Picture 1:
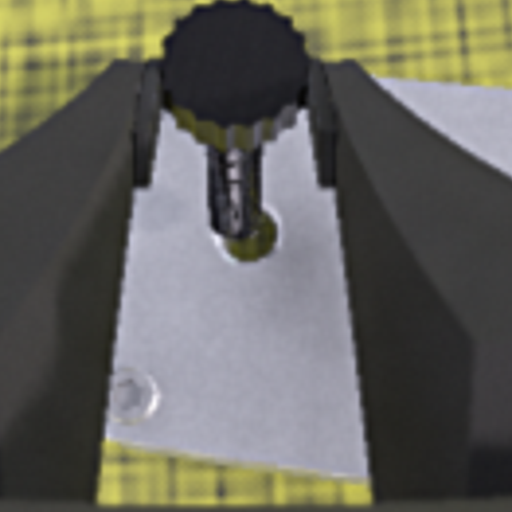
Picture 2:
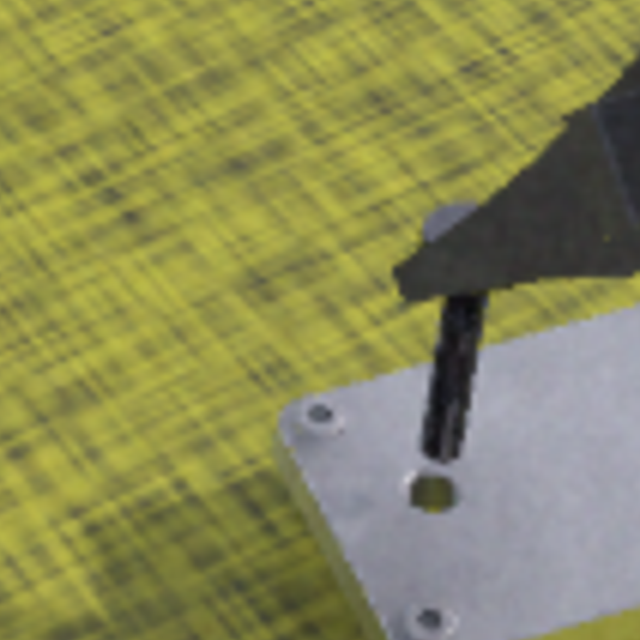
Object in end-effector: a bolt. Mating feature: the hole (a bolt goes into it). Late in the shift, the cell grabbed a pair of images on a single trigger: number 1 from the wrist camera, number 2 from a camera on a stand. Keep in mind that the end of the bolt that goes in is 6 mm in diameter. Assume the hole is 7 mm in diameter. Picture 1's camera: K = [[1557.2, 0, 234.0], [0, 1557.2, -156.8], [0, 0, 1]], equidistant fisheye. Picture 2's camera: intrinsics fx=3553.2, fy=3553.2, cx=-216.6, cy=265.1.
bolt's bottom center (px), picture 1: x=234, y=218
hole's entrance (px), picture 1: x=248, y=232
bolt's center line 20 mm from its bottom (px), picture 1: x=234, y=139
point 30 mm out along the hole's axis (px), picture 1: x=197, y=156
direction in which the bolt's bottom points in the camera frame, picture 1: [0.00, 0.62, 0.79]
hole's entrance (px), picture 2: x=432, y=489
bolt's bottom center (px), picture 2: x=440, y=451
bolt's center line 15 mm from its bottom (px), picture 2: x=455, y=362
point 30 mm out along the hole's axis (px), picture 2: x=448, y=345
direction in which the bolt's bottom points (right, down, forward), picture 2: [-0.03, 0.82, 0.57]
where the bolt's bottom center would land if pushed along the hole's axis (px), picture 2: x=435, y=493
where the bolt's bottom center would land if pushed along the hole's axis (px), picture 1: x=248, y=239

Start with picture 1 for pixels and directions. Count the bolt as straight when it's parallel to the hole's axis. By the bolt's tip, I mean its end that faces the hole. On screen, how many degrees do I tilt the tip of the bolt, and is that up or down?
8°, up

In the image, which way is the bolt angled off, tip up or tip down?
Tip down

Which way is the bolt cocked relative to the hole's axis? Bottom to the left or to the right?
left

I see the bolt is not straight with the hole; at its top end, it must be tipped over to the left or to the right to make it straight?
It must be tipped to the left.
